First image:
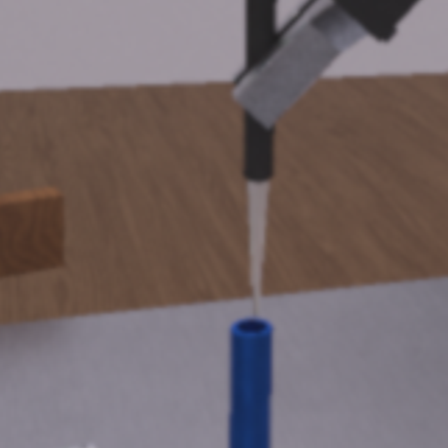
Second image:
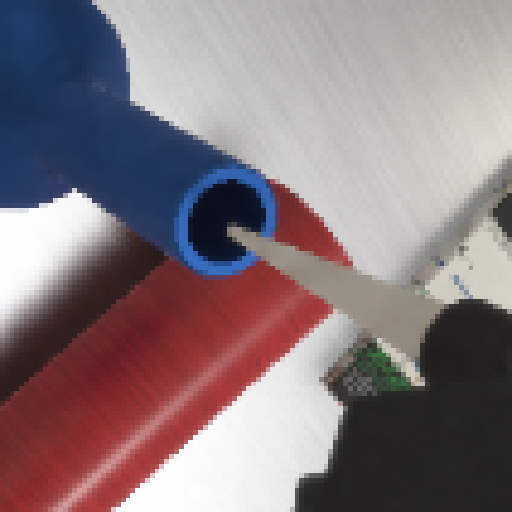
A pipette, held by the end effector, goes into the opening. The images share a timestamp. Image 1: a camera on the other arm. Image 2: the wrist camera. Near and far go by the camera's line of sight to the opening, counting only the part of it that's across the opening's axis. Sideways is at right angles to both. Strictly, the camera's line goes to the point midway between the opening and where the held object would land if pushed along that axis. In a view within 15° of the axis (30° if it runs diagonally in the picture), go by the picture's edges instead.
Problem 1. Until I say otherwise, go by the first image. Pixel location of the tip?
[255, 315]
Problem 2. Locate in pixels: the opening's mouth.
[251, 326]
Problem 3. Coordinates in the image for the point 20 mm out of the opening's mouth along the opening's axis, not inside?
[253, 254]
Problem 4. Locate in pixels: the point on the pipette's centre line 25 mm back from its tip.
[257, 226]
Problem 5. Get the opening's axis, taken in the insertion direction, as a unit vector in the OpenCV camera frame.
[-0.04, 0.98, 0.19]
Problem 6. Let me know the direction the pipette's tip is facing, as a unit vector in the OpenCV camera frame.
[-0.04, 0.97, 0.25]
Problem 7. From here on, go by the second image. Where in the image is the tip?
[231, 230]
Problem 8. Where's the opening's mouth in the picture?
[226, 222]
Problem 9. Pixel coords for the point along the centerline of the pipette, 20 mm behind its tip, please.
[336, 285]
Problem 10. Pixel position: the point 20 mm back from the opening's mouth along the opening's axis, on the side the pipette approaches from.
[332, 286]
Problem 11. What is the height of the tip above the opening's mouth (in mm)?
3.4 mm
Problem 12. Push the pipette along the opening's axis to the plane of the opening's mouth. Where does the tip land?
[215, 220]
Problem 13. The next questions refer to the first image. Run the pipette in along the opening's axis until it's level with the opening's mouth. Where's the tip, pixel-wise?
[255, 327]
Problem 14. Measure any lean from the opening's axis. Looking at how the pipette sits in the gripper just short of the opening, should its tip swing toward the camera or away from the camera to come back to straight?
Its tip should swing 3° toward the camera.
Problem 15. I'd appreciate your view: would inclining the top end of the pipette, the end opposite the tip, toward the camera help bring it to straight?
No
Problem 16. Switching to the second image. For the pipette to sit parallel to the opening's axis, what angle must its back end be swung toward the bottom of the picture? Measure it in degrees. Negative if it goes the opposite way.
2
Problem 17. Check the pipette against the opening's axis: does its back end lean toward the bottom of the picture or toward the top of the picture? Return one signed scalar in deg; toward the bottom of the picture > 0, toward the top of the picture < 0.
-2
